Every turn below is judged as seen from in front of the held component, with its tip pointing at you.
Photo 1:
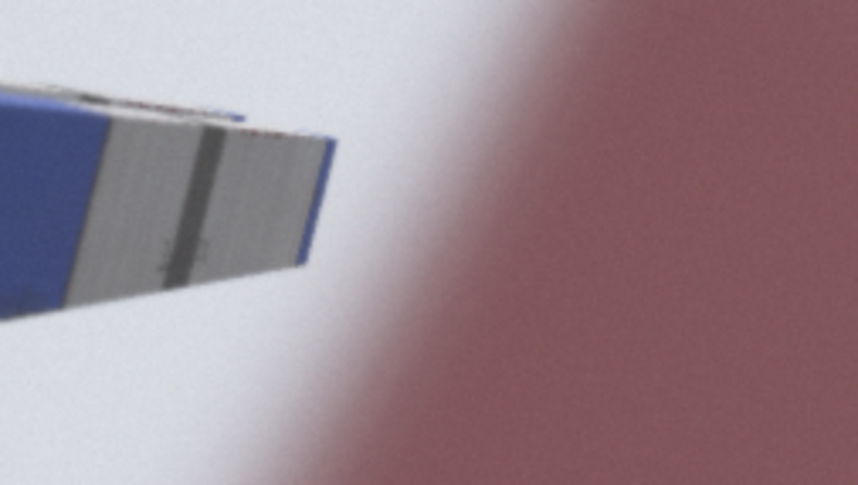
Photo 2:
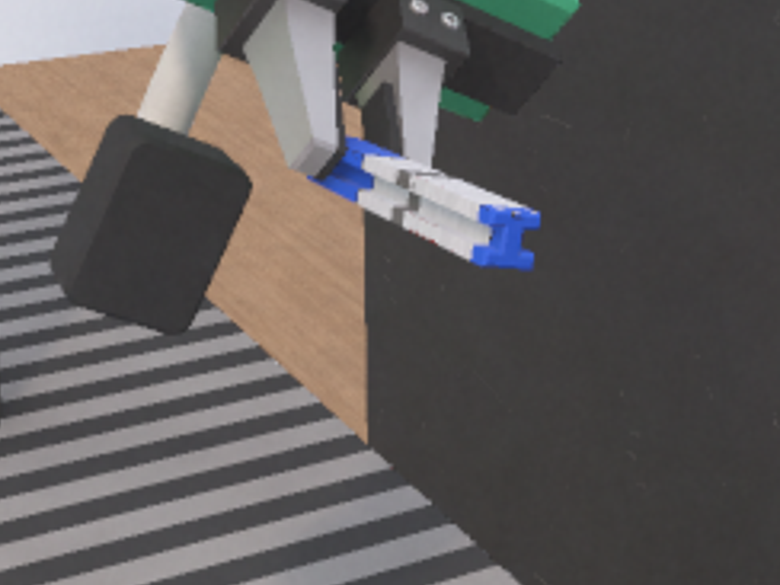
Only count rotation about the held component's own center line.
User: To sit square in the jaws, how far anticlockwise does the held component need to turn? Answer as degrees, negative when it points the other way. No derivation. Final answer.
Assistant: -14
